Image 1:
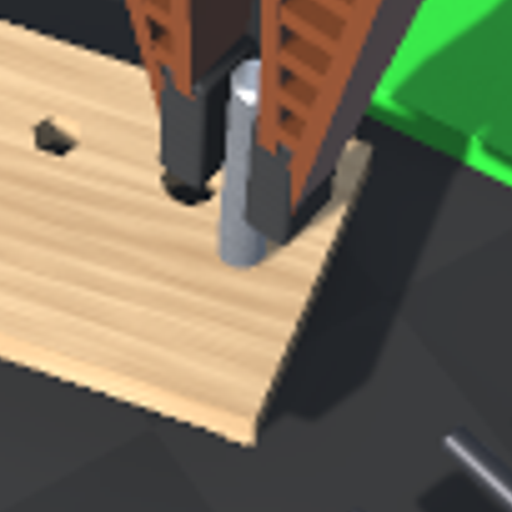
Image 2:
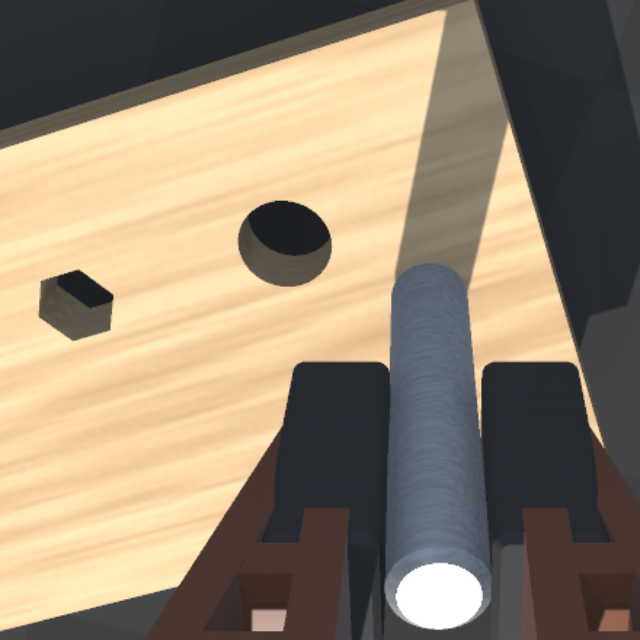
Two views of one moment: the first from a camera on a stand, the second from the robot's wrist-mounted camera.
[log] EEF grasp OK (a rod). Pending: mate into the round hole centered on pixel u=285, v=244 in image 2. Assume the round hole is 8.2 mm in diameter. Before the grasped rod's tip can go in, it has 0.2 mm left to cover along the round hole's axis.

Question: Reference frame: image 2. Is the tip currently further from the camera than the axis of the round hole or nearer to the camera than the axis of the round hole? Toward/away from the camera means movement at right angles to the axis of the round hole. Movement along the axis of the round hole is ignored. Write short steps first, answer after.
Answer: Image 2: tip at (429, 294), round hole at (285, 244)
Image 1: tip at (241, 250), round hole at (190, 180)
Let g be the gap along the axis, d the offset away from image 2's camera, and s the offset to the right in image 2
s ≈ 13.0 mm
In image 2 it looks 1.0 mm out along the axis: 0.43 g + 0.9 d - 0.13 s = 1.0
In image 1 it looks -9.0 mm out along the axis: 0.57 g - 0.59 d - 0.57 s = -9.0
Solving: g = 0.2 mm, d = 2.9 mm
So: further

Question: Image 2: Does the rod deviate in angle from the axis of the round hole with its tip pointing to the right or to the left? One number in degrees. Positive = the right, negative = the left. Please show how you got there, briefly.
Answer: Tip at (429, 294)
30 mm back along its center line: (436, 497)
If it were straight, that would be at (427, 492)
The difference has a component of 9.4 px to the right
At about 14.62 px/mm, that's 9.4 / 14.62 = 0.6 mm
Its rear end leans asin(0.6 / 30) = 1° that way, so its tip points to the left
So: -1

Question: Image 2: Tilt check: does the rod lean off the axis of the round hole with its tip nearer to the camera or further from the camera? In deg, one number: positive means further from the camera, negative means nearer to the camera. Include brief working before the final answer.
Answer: Tip at (429, 294)
30 mm back along its center line: (436, 497)
If it were straight, that would be at (427, 492)
The difference has a component of 3.5 px further from the camera
At about 11.98 px/mm, that's 3.5 / 11.98 = 0.3 mm
Its rear end leans asin(0.3 / 30) = 1° that way, so its tip points nearer to the camera
So: -1
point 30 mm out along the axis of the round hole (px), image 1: (197, 46)
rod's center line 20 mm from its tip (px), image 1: (249, 168)
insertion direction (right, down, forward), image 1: [-0.04, 0.42, 0.91]
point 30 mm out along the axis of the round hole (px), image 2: (238, 433)
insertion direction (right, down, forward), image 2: [0.00, -0.52, 0.85]
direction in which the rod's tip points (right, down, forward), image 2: [-0.02, -0.53, 0.84]
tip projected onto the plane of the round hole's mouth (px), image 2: (429, 293)
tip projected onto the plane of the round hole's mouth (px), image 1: (241, 251)
